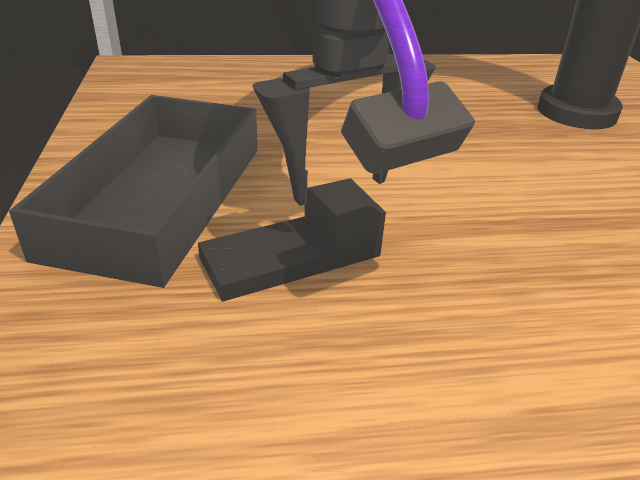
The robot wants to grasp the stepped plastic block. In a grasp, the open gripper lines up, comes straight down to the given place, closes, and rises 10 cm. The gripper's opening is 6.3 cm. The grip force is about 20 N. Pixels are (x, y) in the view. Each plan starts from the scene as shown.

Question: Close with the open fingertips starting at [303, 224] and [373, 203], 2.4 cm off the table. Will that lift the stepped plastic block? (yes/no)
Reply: yes

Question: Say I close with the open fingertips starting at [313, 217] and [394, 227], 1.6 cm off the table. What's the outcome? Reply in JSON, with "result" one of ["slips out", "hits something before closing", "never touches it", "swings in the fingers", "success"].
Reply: {"result": "hits something before closing"}

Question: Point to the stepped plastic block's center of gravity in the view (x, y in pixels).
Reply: [310, 236]

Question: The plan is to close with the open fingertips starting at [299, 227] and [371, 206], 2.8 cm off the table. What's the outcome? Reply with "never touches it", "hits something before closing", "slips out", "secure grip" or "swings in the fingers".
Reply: secure grip

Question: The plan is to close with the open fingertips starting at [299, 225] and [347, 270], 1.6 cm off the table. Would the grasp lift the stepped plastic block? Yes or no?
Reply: No

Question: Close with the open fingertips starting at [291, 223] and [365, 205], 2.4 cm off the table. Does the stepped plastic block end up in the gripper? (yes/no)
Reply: yes

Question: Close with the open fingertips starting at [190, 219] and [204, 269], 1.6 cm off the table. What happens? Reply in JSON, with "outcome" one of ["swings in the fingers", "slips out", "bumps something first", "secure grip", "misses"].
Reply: {"outcome": "bumps something first"}

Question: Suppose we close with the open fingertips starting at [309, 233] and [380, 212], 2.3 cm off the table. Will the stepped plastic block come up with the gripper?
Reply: Yes

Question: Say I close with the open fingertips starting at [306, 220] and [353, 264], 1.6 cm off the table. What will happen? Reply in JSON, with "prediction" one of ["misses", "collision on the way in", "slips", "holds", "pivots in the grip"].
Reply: {"prediction": "collision on the way in"}

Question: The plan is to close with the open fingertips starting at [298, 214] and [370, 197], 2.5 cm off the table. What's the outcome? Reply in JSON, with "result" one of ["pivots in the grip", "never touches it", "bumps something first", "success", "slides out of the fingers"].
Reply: {"result": "success"}

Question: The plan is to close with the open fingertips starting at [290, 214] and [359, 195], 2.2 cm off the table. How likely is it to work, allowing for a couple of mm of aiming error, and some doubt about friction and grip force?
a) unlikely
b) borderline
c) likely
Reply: c
